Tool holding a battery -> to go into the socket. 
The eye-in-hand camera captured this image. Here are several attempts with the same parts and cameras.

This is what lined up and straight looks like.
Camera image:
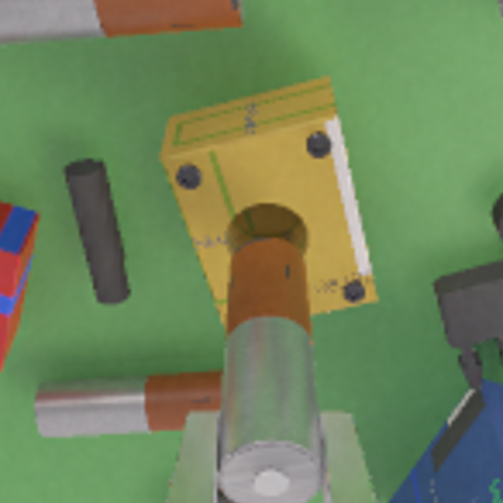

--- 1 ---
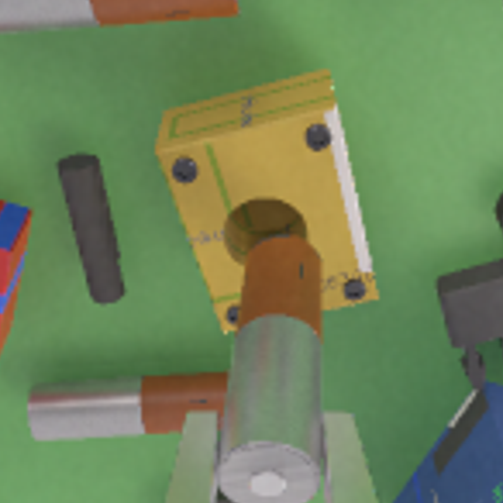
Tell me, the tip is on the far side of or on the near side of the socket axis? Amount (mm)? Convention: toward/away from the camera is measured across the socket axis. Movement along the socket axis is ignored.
far side, 2.8 mm

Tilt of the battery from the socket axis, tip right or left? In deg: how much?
right, 4°

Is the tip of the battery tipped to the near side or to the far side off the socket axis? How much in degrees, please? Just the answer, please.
near side, 1°

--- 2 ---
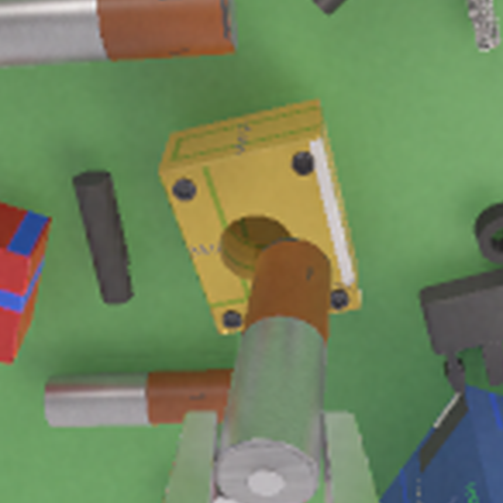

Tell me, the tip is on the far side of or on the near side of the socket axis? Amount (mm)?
near side, 10.1 mm

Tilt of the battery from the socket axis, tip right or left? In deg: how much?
right, 3°

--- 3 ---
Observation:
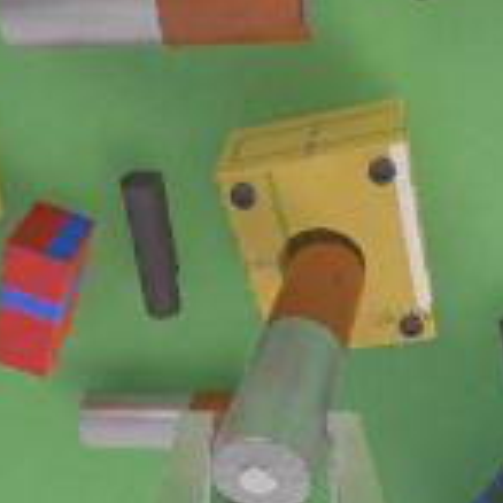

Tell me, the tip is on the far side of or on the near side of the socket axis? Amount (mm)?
far side, 0.9 mm

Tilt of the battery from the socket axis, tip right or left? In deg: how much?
right, 7°
